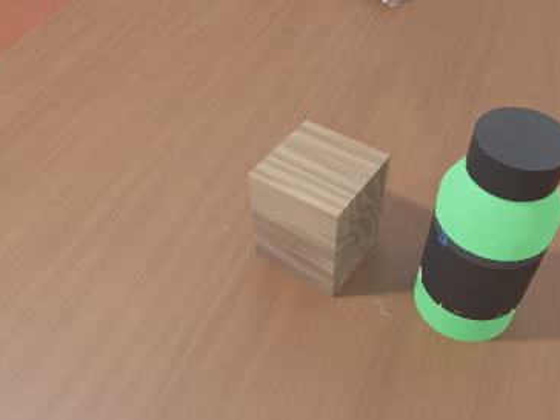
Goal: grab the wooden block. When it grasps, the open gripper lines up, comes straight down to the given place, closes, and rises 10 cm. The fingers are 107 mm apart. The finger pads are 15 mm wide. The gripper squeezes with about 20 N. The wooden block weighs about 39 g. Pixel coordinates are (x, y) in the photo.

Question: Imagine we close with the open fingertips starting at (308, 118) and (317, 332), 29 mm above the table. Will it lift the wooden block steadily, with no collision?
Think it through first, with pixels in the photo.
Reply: Way in: clear.
The fingers overlap it by 18 mm from their tips.
Width at the pads: 50 mm
Once gripped, the pads press on it about 10° from head-on.
Weight: about 39 g
Center of mass: (319, 208), 3 mm horizontally from the middle of where it's gripped
The pads can hold that.
Answer: Yes.
